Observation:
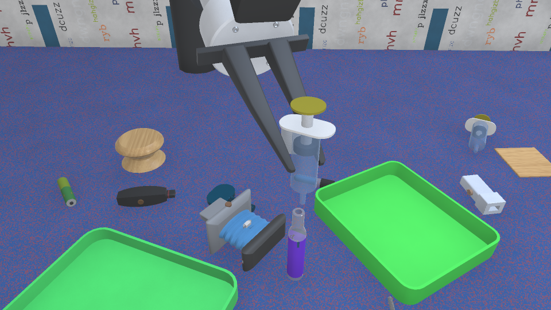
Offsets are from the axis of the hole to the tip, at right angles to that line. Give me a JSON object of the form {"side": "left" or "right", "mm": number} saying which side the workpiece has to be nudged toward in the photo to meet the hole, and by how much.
{"side": "left", "mm": 2}
